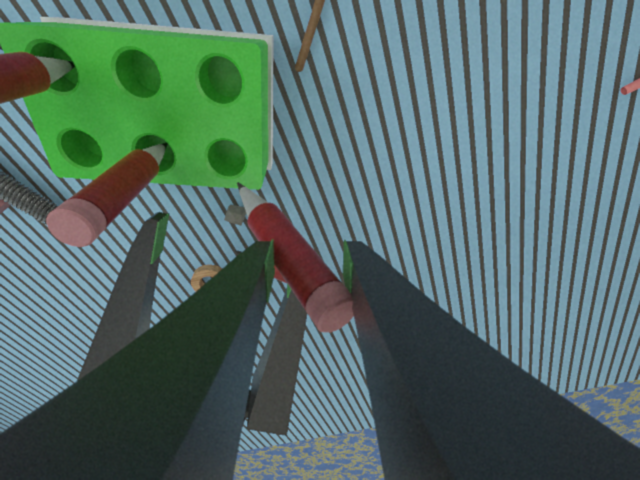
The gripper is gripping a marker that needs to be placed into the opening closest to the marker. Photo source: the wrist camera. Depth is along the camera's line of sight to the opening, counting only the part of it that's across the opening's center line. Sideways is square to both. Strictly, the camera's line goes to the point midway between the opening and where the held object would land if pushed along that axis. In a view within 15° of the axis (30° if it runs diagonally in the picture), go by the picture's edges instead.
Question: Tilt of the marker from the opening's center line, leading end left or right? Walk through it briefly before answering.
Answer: Leading end at [238, 183]
50 mm back along its center line: [272, 229]
If it were straight, that would be at [219, 227]
The difference has a component of 48.6 px right
At about 2.06 px/mm, that's 48.6 / 2.06 = 23.6 mm
Its tail end leans asin(23.6 / 50) = 28° that way, so its leading end points left
Answer: Left
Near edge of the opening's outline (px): [233, 143]
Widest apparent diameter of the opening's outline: 40 px
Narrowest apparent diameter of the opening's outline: 34 px
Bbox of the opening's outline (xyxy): [206, 140, 245, 177]
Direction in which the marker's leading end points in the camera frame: [-0.49, -0.58, 0.65]
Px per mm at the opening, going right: 1.6
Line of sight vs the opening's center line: 24°
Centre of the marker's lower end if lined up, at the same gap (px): [219, 171]
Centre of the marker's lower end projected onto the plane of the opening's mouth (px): [243, 170]
